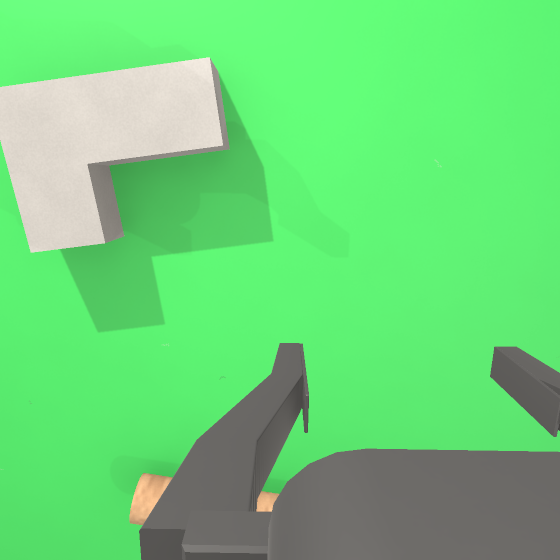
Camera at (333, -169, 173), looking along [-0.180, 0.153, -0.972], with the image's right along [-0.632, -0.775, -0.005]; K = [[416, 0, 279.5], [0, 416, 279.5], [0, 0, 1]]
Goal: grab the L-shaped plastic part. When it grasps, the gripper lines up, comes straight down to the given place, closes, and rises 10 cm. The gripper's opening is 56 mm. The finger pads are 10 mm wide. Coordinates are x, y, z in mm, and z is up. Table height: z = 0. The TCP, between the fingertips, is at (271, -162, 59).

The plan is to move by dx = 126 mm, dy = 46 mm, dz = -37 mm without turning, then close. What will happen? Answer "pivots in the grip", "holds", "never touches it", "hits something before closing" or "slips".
never touches it
